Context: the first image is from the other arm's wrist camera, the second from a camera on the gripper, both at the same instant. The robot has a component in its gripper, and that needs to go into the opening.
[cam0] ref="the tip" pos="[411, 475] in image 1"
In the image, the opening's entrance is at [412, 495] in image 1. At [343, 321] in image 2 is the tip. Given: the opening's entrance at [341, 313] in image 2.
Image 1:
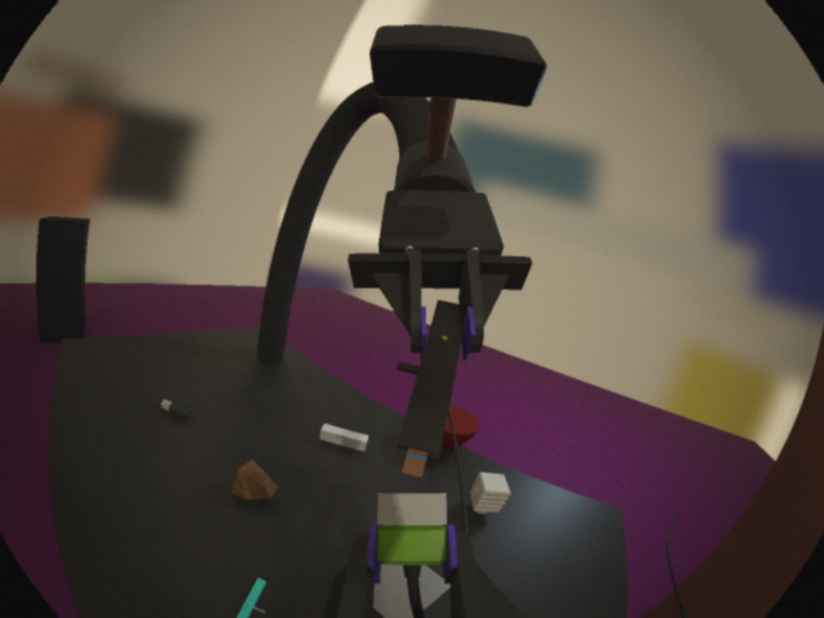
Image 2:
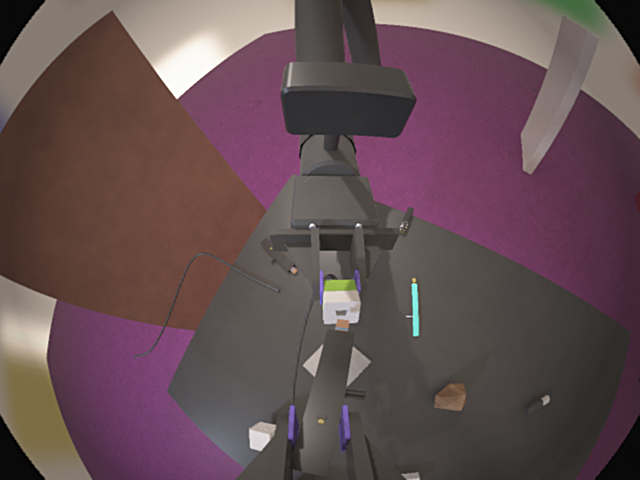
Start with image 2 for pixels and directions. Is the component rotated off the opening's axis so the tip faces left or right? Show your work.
Tip at [343, 321]
50 mm back along its center line: [326, 402]
If it were straight, that would be at [354, 400]
The difference has a component of 28.8 px left
At about 2.31 px/mm, that's 28.8 / 2.31 = 12.5 mm
Its tail end leans asin(12.5 / 50) = 14° that way, so its tip points right
Answer: Right
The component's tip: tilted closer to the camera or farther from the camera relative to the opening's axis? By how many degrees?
Closer, 3°
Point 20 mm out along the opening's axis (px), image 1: [412, 440]
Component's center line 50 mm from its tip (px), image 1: [439, 362]
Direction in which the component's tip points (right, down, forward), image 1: [-0.24, 0.69, -0.69]
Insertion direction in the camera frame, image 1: [0.00, 0.77, -0.63]
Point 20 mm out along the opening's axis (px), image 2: [345, 338]
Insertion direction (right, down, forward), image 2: [-0.02, -0.42, 0.91]
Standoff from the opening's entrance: 7.1 mm
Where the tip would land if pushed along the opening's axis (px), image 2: [342, 313]
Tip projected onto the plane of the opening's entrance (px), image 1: [411, 495]
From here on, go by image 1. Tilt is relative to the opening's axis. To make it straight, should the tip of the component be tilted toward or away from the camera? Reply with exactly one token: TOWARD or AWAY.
AWAY
